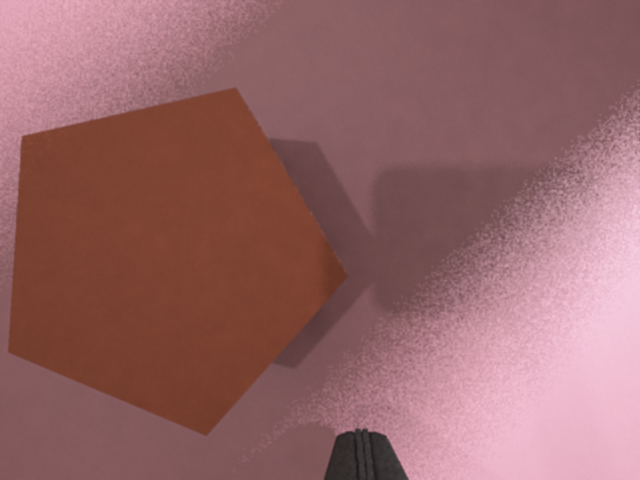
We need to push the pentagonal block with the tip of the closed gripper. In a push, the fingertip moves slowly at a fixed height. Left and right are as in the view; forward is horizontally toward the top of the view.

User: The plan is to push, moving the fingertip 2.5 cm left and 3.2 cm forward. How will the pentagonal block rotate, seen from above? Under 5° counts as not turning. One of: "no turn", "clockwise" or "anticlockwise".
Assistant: no turn

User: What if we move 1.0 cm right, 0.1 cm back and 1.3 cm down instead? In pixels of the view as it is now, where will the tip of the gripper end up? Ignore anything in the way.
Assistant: [392, 423]

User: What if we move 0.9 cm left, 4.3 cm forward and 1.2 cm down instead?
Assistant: [321, 261]
